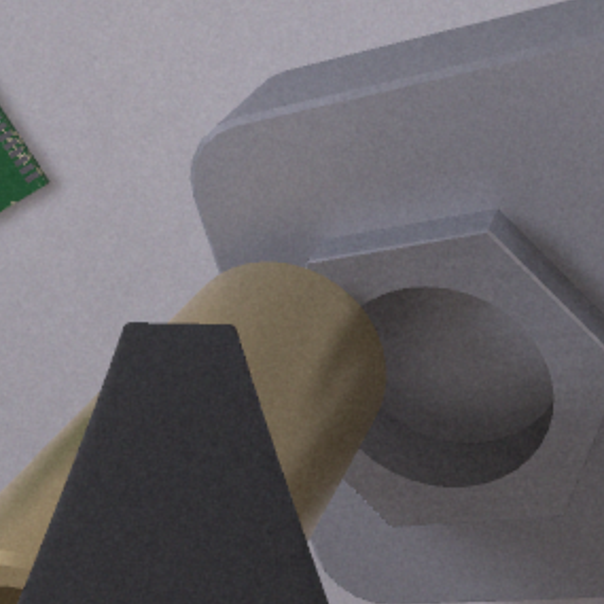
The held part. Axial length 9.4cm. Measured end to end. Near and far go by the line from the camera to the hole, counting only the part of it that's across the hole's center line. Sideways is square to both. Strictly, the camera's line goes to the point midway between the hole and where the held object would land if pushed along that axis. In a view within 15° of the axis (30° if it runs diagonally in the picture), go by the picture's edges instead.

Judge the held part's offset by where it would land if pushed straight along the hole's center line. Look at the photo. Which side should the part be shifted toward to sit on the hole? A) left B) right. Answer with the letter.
B
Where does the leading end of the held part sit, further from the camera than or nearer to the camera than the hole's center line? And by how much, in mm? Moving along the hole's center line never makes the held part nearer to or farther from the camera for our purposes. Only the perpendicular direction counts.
Further, 9.5 mm
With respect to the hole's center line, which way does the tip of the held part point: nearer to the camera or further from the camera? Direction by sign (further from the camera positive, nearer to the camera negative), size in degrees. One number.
4
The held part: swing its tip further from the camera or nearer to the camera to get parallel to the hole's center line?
Nearer
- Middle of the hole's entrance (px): (436, 390)
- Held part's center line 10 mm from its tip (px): (261, 388)
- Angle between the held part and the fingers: 21°
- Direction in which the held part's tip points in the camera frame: [0.37, -0.36, 0.85]
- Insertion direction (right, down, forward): [0.38, -0.43, 0.82]
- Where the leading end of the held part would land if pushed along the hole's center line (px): (282, 359)
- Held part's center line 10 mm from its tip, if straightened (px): (260, 392)
